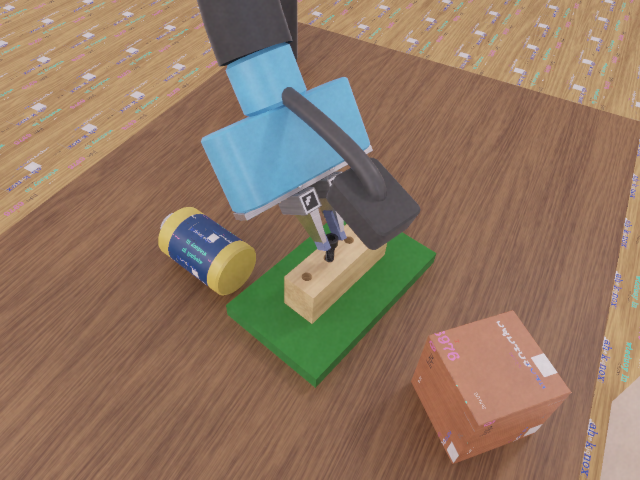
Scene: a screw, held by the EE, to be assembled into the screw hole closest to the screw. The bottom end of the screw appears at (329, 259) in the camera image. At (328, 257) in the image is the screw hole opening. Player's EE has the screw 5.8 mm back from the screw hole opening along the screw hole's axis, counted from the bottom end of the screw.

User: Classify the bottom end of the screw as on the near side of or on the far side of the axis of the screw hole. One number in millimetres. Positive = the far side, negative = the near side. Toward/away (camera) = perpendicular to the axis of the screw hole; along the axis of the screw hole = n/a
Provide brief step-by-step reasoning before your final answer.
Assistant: Lower end at (329, 259), screw hole at (328, 257)
Gap along the axis ≈ 5.8 mm
Pushed straight in, it lands at (329, 263)
Its miss has a component of 5.6 px to the near side
Scale that way ≈ 0.85 px/mm
Offset = 5.6 / 0.85 = 6.6 mm
Answer: -6.6
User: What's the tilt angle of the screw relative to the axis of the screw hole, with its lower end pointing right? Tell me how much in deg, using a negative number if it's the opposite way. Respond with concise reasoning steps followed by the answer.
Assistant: Lower end at (329, 259)
20 mm back along its center line: (330, 244)
If it were straight, that would be at (330, 244)
The difference has a component of 0.0 px left
At about 1.16 px/mm, that's 0.0 / 1.16 = 0.0 mm
Its upper end leans asin(0.0 / 20) = 0° that way
Answer: 0
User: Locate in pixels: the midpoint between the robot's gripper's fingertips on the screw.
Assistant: (332, 243)
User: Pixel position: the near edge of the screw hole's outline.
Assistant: (328, 261)
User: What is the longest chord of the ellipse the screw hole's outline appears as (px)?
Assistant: 10 px
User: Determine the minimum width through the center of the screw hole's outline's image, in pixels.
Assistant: 8 px
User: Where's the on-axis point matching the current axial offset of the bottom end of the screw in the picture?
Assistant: (329, 253)
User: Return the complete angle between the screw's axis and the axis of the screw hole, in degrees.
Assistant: 0°
